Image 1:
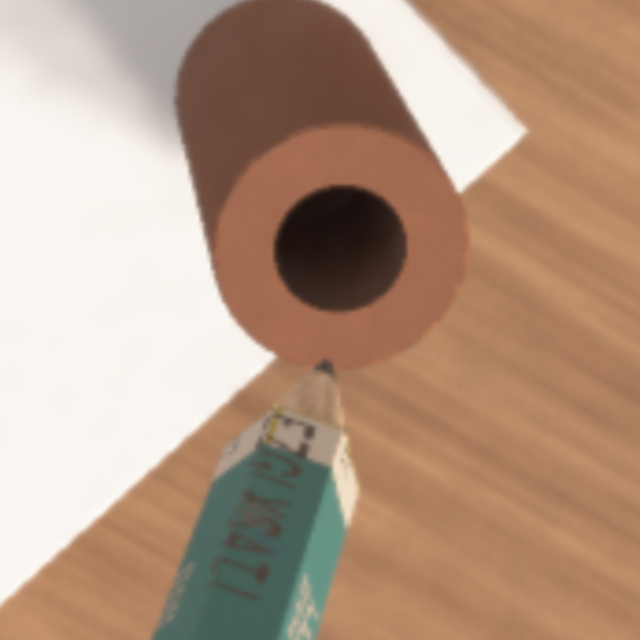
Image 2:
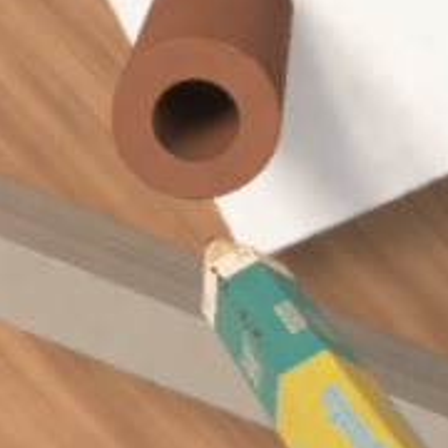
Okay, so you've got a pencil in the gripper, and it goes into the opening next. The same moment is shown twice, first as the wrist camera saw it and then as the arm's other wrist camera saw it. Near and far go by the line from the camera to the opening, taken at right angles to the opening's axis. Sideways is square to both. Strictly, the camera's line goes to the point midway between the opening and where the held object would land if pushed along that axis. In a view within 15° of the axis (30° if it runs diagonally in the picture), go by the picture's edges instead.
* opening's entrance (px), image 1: (340, 249)
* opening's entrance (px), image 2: (196, 120)
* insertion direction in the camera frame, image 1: [0.04, -0.31, 0.95]
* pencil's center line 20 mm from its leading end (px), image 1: (287, 480)

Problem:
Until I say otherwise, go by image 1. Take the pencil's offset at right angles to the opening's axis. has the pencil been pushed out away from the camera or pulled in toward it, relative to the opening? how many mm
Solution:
pulled in toward the camera, 3.3 mm

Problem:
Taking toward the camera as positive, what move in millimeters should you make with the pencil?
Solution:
-3.3 mm
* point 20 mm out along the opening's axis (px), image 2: (184, 165)

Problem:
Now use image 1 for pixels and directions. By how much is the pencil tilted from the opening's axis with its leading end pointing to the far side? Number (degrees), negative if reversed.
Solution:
-3
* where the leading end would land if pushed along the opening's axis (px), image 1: (282, 234)
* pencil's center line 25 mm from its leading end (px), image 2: (257, 307)
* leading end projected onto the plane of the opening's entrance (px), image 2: (229, 141)
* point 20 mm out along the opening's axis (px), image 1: (364, 310)
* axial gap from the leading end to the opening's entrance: 39.9 mm

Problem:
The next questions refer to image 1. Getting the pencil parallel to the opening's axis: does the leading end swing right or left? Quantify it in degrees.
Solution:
16 degrees left

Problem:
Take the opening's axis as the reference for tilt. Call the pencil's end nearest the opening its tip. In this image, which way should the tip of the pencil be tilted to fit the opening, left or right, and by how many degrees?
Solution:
Left, 16 degrees
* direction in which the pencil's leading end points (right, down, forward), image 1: [0.27, -0.44, 0.86]
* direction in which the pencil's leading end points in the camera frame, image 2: [-0.34, -0.21, 0.92]
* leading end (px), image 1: (326, 365)
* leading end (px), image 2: (210, 241)

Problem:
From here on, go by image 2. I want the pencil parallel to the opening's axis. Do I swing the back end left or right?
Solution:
left

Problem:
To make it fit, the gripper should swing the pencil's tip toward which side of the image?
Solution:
Right
